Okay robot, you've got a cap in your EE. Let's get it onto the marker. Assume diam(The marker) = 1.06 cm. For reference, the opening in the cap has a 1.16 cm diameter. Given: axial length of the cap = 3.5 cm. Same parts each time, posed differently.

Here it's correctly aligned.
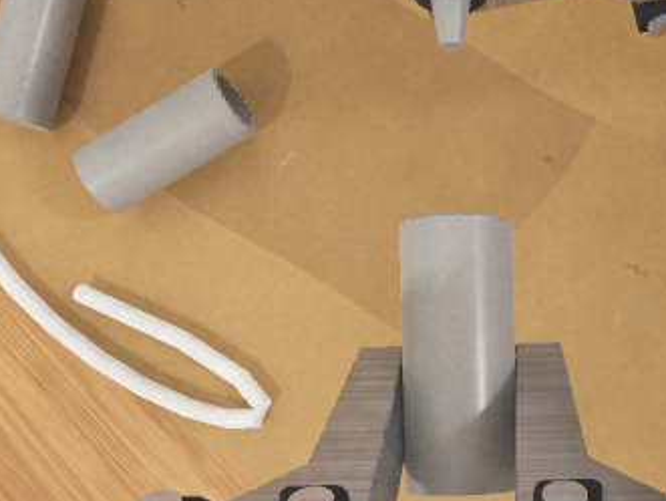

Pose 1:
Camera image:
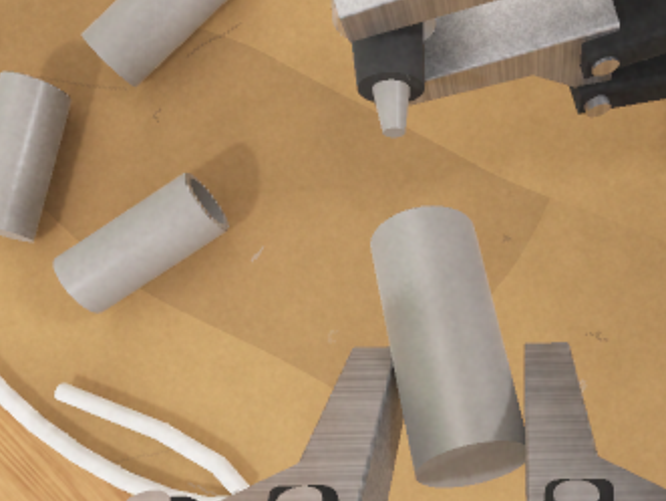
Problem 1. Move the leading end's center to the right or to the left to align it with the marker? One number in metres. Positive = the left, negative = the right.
0.0030

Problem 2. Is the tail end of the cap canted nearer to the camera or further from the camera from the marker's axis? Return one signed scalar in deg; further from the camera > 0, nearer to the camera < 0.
-18

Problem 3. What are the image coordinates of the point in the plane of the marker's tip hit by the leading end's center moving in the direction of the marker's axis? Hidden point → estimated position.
(415, 135)

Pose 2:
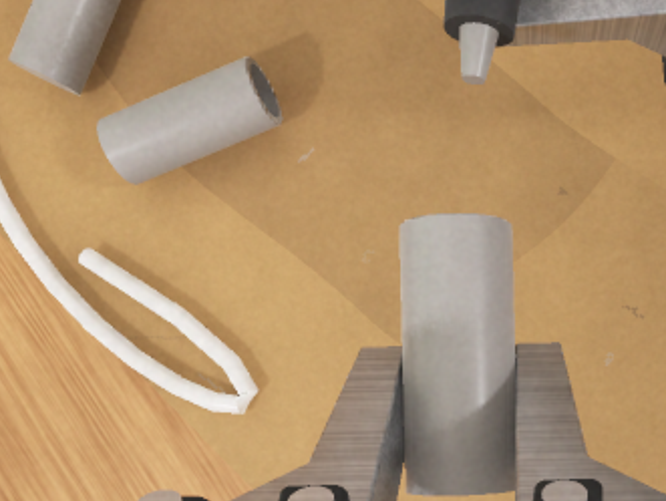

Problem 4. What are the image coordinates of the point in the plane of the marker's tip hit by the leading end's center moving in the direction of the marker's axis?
(473, 75)
